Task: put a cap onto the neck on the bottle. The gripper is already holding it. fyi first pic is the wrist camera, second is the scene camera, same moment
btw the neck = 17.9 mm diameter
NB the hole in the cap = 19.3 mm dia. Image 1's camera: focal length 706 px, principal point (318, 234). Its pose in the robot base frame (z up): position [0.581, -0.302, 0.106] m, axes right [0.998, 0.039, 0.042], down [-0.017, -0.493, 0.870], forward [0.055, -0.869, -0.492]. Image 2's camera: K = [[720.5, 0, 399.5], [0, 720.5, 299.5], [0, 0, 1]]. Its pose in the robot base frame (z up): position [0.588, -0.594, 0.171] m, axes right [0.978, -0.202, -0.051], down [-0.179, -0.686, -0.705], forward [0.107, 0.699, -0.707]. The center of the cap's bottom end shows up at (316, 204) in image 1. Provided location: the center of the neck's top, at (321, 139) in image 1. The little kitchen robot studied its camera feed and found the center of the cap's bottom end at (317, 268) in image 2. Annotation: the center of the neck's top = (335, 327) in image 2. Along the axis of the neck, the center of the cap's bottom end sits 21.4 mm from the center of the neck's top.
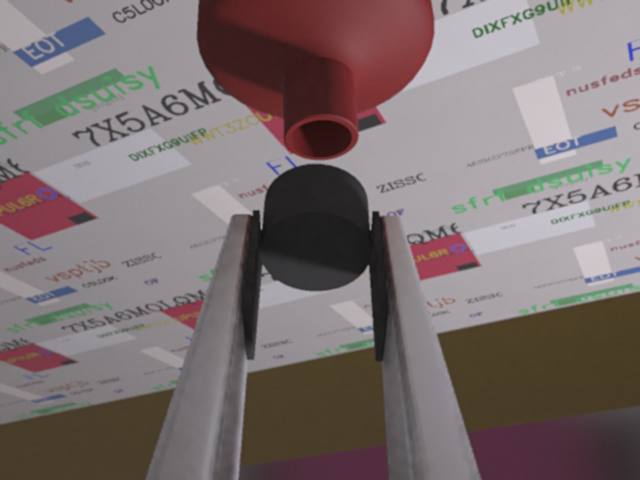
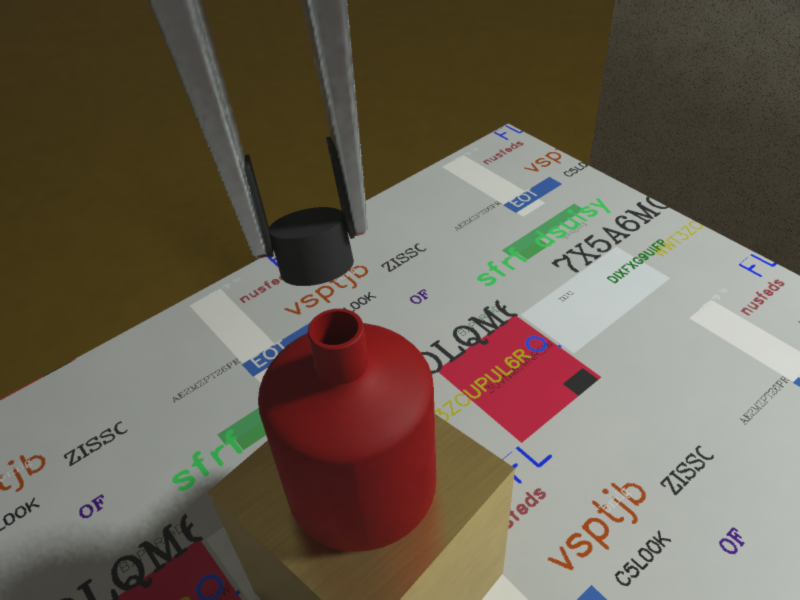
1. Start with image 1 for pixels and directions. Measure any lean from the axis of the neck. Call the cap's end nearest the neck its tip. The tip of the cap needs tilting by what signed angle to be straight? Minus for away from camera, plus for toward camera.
+17°
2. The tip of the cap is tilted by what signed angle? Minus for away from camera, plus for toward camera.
-17°
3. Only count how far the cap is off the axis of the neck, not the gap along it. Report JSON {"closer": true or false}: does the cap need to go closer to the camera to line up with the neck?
{"closer": false}
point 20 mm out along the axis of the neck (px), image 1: (325, 211)
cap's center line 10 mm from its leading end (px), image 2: (310, 238)
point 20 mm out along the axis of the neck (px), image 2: (327, 282)
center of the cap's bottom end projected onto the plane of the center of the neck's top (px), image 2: (326, 317)
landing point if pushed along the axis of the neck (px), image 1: (312, 125)
